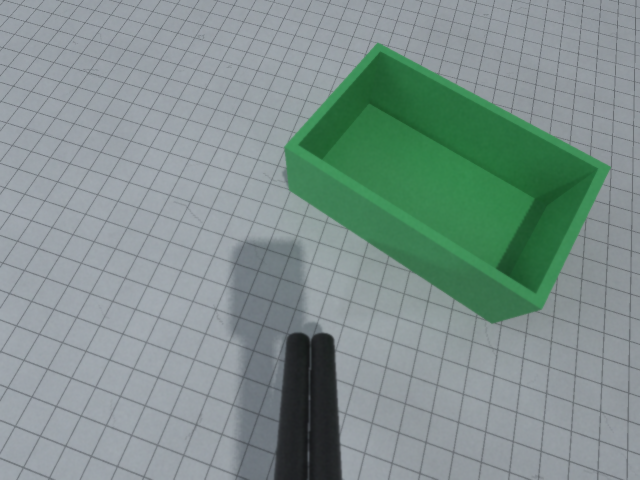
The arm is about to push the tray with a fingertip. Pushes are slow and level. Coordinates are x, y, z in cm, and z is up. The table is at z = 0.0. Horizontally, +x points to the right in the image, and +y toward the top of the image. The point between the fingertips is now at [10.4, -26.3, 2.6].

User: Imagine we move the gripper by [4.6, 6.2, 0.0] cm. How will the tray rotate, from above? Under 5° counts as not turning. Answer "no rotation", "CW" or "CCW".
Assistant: no rotation

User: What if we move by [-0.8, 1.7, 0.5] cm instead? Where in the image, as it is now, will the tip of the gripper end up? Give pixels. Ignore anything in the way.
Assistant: [288, 304]

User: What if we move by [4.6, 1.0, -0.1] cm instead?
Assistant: [432, 328]

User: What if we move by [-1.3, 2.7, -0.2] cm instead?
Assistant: [276, 283]
